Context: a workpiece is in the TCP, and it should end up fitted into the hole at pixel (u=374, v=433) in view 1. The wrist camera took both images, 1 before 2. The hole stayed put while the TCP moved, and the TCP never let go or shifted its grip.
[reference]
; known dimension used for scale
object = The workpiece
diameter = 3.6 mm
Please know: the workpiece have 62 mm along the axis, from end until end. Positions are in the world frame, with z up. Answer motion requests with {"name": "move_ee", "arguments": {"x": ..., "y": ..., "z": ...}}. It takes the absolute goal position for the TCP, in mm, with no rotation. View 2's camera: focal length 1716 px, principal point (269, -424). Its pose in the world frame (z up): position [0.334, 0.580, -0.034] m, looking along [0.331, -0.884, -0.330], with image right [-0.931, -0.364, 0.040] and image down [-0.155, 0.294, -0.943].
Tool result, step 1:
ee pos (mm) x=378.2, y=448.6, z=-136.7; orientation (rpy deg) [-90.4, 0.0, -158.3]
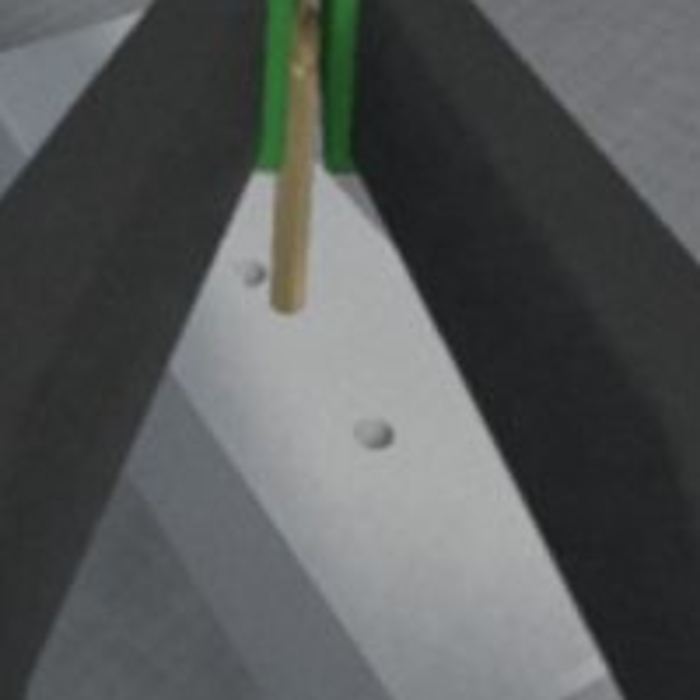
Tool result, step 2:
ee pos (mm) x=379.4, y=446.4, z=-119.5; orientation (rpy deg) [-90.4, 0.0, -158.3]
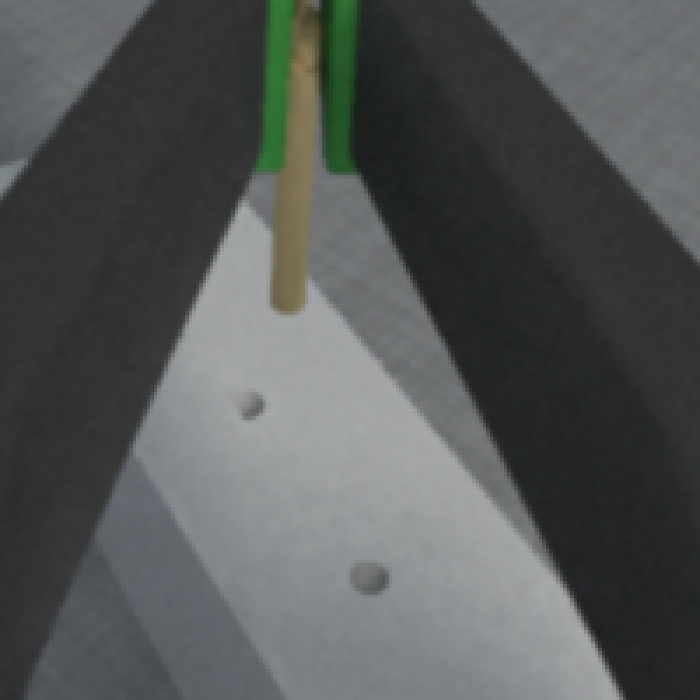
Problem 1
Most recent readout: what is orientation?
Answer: [-90.4, 0.0, -158.3]
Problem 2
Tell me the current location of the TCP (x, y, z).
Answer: x=379.4, y=446.4, z=-119.5
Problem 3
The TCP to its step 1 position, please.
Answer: {"name": "move_ee", "arguments": {"x": 378.2, "y": 448.6, "z": -136.7}}
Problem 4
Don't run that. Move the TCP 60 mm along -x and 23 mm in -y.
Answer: {"name": "move_ee", "arguments": {"x": 319.4, "y": 423.4, "z": -119.5}}
